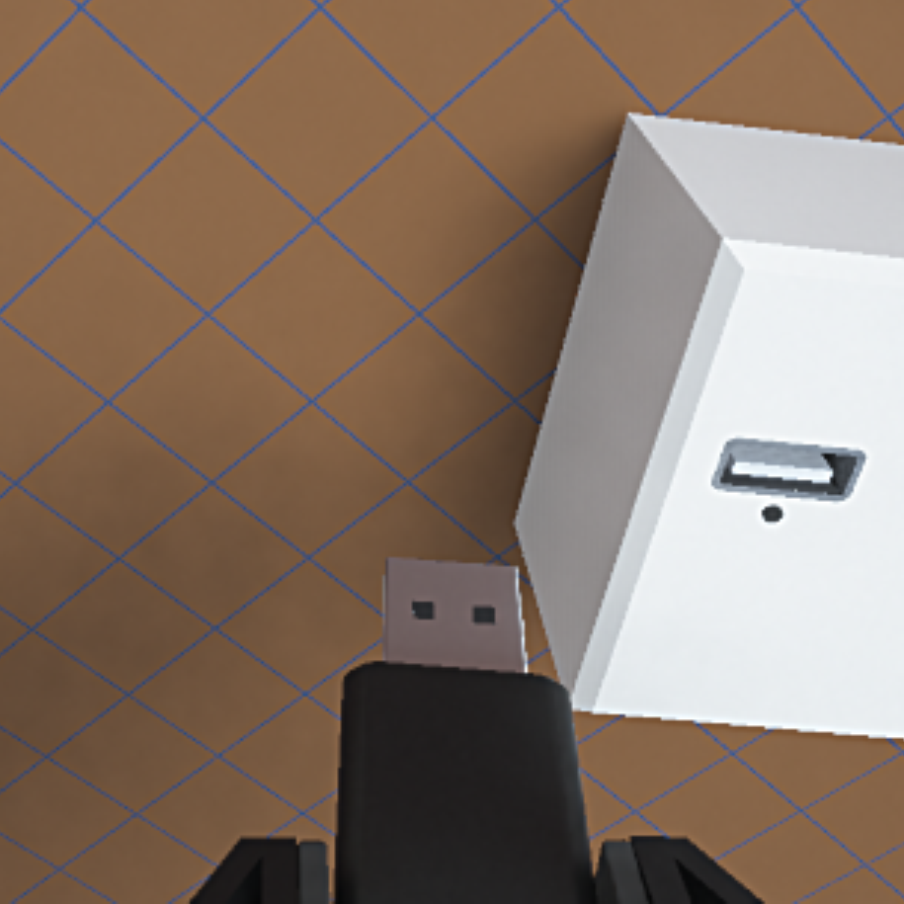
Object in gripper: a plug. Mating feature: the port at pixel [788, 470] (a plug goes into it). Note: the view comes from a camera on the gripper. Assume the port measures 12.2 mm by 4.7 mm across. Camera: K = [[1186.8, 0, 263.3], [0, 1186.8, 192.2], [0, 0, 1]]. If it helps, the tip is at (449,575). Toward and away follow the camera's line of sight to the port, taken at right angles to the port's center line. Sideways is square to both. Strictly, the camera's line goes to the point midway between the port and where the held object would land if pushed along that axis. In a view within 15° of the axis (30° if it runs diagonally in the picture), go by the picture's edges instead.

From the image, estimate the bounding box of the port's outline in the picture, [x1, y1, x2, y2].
[718, 443, 859, 495]
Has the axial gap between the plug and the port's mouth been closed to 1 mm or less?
no
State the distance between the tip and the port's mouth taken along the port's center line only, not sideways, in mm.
5.4 mm
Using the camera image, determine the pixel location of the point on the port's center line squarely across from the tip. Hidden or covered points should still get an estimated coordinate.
(812,508)
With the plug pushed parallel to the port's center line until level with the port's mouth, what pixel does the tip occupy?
(441,535)
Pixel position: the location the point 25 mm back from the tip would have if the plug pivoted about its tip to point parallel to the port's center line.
(498,819)
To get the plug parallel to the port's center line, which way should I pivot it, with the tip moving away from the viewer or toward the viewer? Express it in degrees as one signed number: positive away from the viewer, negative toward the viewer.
6
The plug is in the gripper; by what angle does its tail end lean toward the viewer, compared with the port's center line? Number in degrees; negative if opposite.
-6
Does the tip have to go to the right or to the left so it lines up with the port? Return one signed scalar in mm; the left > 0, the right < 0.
-32.7
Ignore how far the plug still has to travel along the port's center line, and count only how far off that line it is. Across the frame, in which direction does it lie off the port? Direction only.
left
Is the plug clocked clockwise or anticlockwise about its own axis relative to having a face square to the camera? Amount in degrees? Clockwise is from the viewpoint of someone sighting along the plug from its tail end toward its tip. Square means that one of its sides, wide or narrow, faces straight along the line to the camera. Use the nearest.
clockwise, 6 deg
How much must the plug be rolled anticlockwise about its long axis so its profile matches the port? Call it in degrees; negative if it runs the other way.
-7
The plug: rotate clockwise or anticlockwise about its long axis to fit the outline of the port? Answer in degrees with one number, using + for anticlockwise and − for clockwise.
-7
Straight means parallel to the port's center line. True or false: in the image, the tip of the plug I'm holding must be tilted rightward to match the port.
False
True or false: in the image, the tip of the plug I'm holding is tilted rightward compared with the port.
True
